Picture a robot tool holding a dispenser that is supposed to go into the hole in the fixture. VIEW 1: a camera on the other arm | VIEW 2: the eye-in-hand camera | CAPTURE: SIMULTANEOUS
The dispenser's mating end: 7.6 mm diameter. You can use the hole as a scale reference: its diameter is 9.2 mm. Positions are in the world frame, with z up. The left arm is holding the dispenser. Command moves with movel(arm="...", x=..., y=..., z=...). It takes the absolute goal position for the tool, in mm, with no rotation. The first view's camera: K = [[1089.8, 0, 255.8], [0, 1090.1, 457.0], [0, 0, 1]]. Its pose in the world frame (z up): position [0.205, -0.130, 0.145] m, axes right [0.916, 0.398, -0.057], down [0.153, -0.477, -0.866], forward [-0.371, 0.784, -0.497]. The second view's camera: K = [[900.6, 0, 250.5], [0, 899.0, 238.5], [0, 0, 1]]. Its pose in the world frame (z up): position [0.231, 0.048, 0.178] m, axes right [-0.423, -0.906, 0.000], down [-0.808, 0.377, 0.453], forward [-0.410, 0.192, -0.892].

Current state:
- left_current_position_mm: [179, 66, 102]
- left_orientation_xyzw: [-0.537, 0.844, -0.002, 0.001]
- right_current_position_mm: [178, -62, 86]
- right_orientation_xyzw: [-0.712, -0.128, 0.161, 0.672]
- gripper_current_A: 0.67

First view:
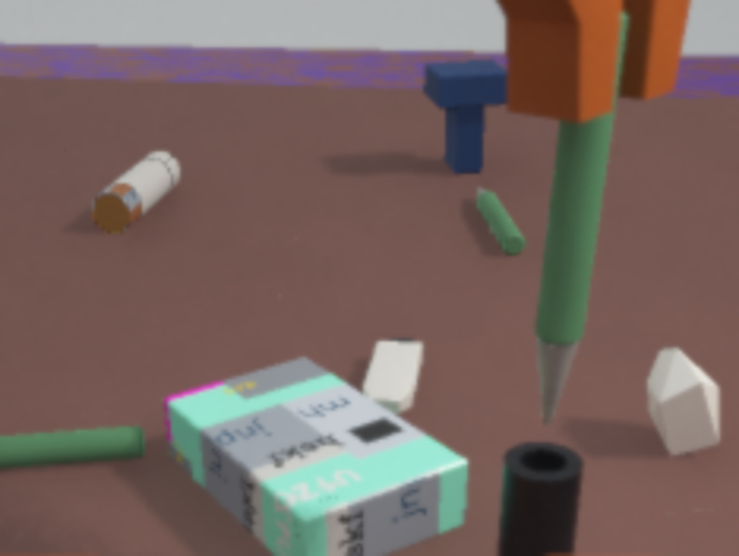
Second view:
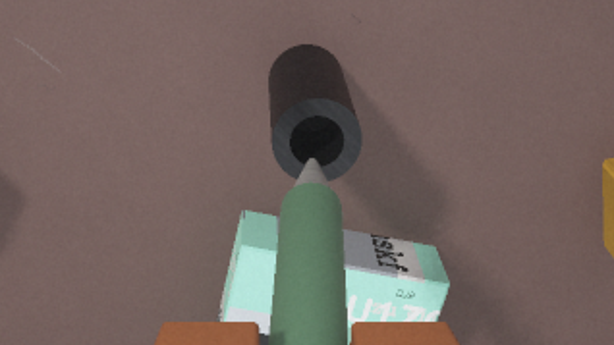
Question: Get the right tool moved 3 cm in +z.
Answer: movel(arm="right", x=178, y=-62, z=116)
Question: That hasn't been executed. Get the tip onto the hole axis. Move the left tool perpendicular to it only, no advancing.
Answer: movel(arm="left", x=179, y=65, z=102)
